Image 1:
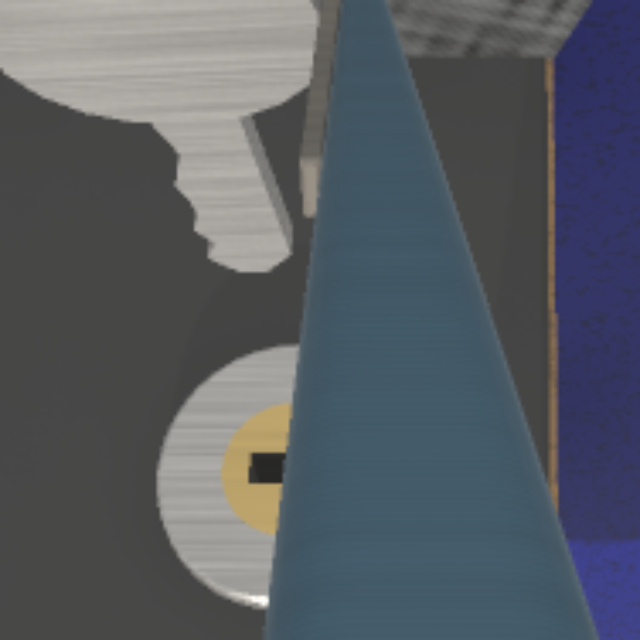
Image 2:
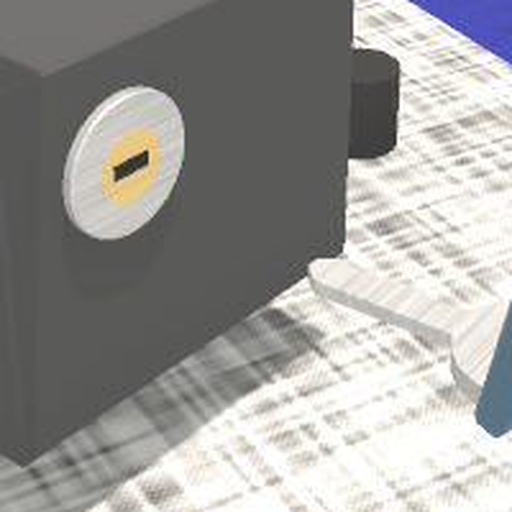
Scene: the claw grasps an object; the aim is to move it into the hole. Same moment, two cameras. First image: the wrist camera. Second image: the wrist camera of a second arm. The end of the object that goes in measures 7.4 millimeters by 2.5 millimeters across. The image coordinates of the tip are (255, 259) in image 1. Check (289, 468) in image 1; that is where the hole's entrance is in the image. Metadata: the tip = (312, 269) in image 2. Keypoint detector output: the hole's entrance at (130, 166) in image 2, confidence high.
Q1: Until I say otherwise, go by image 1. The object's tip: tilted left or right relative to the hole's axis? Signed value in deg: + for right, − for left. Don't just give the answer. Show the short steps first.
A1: Tip at (255, 259)
30 mm back along its center line: (181, 78)
If it were straight, that would be at (217, 77)
The difference has a component of 35.5 px left
At about 13.46 px/mm, that's 35.5 / 13.46 = 2.6 mm
Its rear end leans asin(2.6 / 30) = 5° that way, so its tip points right
Final answer: 5
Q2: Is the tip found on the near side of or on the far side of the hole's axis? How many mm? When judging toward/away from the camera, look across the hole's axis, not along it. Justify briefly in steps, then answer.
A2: Image 1: tip at (255, 259), hole at (289, 468)
Image 2: tip at (312, 269), hole at (130, 166)
Let g be the gap along the axis, d the offset away from image 1's camera, and s the offset to the right in image 1
s ≈ 1.0 mm
In image 1 it looks 17.5 mm out along the axis: 0.38 g + 0.93 d - 0.01 s = 17.5
In image 2 it looks 31.4 mm out along the axis: 0.78 g + 0.52 d - 0.35 s = 31.4
Solving: g = 38.7 mm, d = 3.0 mm
Final answer: far side, 3.0 mm
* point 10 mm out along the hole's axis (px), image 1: (280, 428)
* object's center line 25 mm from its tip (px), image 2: (454, 325)
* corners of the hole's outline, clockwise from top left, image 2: (112, 167), (147, 148), (148, 164), (113, 183)
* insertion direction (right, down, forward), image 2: [-0.79, -0.34, 0.51]
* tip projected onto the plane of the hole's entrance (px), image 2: (131, 183)
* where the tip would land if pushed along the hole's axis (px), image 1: (292, 435)
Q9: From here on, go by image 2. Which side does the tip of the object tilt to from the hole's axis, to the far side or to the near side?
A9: near side
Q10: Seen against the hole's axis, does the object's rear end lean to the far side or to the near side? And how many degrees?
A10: far side, 4°
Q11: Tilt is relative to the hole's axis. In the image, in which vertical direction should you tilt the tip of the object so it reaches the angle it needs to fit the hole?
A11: Up
